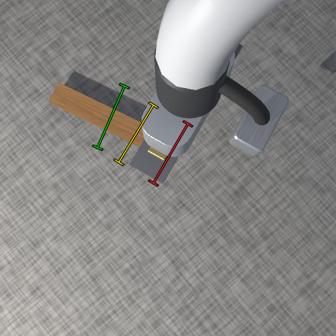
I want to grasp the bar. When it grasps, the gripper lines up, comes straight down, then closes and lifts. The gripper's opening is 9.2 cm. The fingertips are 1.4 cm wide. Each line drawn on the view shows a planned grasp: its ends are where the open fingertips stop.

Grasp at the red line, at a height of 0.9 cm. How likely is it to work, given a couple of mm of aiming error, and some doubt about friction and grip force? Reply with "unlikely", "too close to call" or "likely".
unlikely
